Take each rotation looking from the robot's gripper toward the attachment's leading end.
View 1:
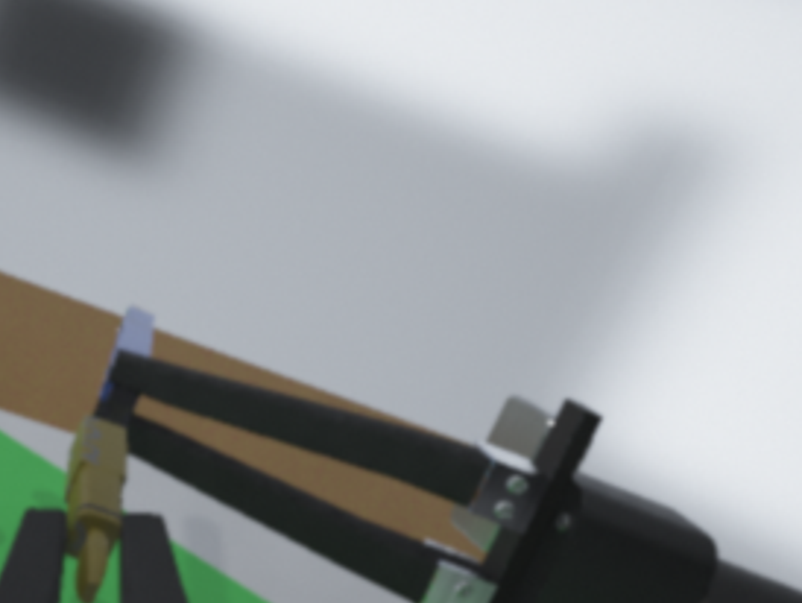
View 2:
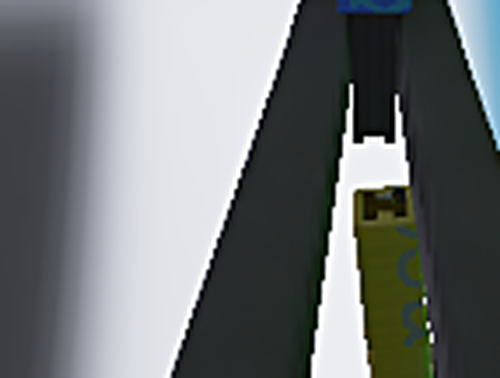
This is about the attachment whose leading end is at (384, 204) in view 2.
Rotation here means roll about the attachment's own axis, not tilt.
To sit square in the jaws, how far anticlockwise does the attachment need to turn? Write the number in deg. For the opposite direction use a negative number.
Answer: 19
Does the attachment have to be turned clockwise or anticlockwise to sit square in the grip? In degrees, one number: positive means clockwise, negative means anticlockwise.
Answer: -19
